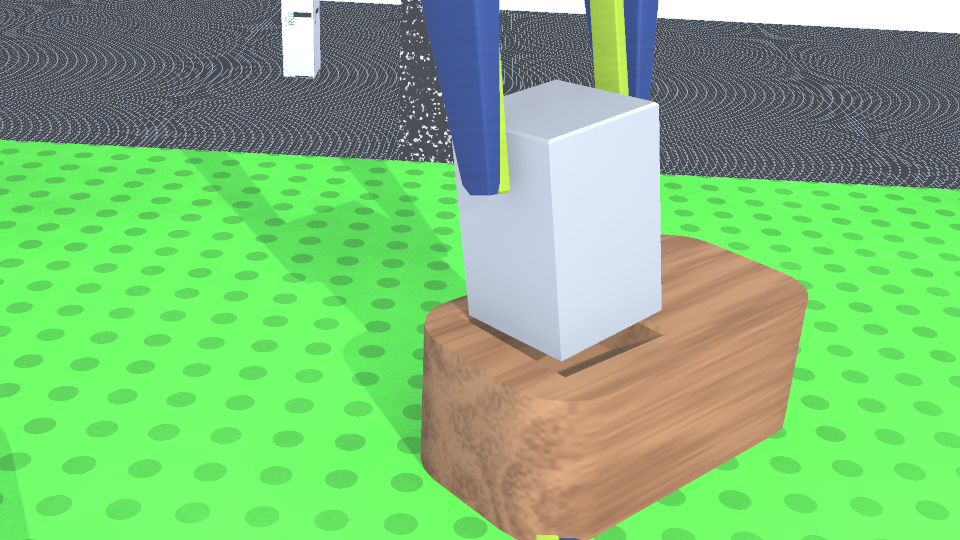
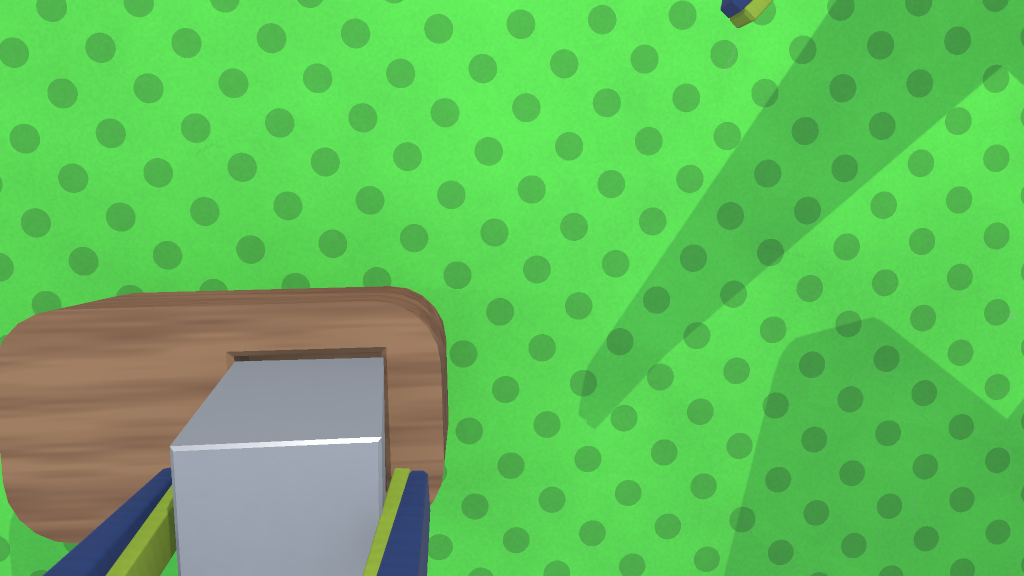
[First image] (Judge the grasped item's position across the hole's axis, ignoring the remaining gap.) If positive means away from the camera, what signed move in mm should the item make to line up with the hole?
+1 mm
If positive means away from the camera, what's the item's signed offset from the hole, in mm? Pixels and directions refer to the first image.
-1 mm
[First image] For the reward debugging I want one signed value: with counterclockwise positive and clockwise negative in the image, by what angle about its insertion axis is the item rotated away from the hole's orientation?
-2°
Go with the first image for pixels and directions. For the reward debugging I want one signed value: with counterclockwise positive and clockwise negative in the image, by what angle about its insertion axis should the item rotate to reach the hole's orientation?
2°
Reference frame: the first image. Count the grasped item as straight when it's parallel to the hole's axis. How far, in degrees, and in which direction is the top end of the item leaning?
7° to the left
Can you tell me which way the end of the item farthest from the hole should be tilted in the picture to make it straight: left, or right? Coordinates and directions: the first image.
Right
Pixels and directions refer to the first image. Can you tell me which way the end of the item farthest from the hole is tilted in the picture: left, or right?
Left
